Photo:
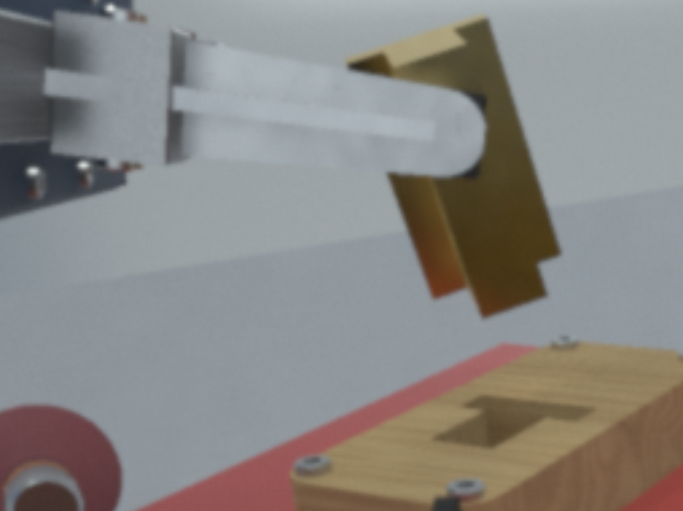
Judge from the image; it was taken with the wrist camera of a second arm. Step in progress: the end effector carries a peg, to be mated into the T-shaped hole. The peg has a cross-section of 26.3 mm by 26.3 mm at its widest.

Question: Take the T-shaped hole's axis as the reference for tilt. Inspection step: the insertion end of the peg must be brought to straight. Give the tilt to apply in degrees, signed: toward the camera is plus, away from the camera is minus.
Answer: 7°

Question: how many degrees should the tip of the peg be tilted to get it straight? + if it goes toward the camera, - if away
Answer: +7°

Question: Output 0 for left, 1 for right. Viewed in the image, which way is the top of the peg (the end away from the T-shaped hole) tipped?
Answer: 0

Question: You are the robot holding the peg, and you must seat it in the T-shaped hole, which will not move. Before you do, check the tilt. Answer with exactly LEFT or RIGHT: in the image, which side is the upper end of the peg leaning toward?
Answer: LEFT

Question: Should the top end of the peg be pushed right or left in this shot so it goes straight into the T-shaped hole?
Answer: Right.

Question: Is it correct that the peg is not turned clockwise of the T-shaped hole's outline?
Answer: Yes

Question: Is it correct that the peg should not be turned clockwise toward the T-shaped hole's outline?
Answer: No

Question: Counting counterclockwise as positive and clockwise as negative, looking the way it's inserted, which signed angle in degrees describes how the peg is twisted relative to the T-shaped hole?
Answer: 42°

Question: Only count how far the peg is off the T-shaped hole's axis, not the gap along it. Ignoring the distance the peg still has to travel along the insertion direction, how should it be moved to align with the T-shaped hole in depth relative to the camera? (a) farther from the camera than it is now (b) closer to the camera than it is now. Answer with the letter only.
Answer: a

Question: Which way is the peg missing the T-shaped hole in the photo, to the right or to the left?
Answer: It's missing it to the right.
